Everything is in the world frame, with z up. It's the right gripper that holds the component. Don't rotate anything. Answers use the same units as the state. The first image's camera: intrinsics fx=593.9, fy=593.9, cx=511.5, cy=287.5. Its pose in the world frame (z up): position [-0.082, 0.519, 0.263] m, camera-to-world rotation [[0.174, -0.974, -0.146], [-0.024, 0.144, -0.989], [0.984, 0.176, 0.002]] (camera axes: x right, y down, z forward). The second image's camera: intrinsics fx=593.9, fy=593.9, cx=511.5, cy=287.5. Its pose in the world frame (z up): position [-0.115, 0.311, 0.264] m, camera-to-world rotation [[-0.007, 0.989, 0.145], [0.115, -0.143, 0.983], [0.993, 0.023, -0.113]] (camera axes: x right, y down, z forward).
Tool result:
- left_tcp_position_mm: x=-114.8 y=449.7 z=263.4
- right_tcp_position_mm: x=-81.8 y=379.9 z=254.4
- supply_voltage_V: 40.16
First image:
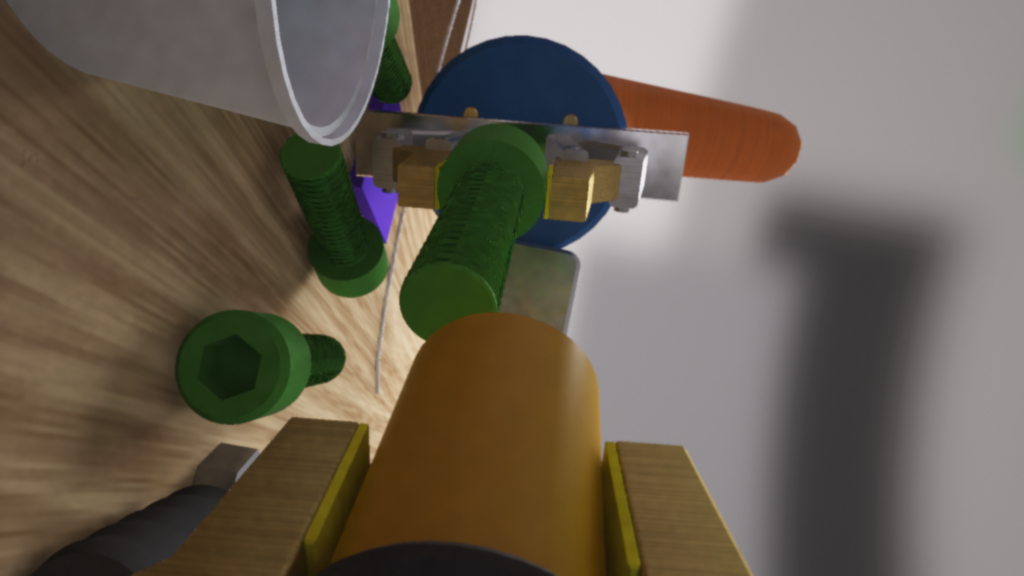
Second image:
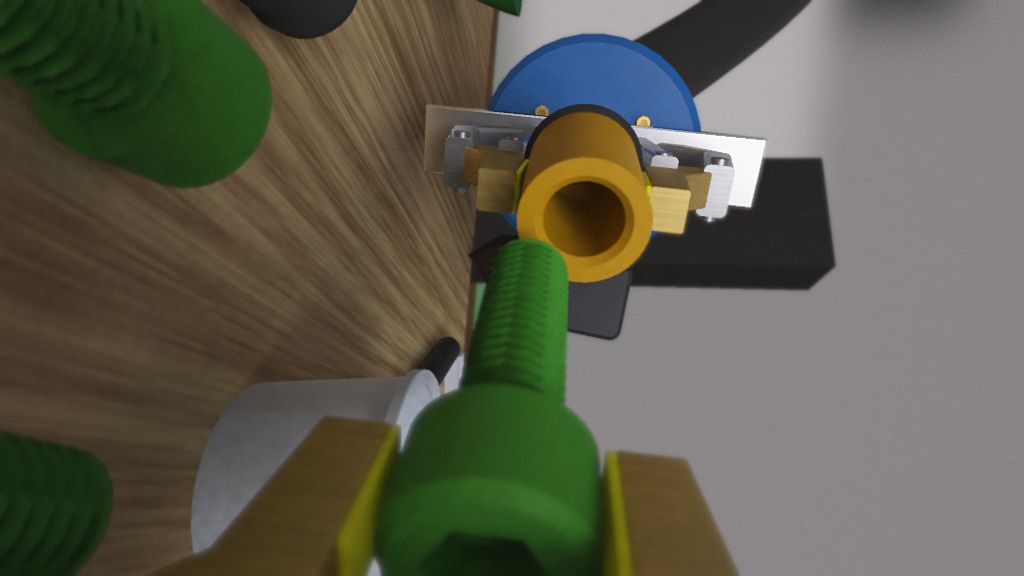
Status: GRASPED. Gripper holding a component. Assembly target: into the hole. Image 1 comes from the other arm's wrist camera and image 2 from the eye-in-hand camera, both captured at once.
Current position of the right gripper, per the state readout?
x=-81.8 y=379.9 z=254.4
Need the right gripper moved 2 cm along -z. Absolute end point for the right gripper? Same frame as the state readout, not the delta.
x=-81.8 y=379.9 z=234.4
